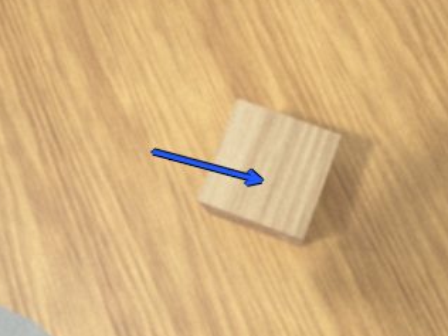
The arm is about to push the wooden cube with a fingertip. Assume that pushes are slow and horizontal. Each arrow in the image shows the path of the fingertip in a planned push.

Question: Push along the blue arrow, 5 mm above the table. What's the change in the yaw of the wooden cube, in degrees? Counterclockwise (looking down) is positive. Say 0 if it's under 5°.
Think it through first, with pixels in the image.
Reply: The push goes from [154, 151] to [259, 180].
In the image, it goes mostly right.
The center of mass is at [270, 177]. Projected to the push's height, it's at [270, 184].
The push's line passes through the center of mass.
Pushing right, through the center of mass, slides it with almost no turn.
Answer: 0
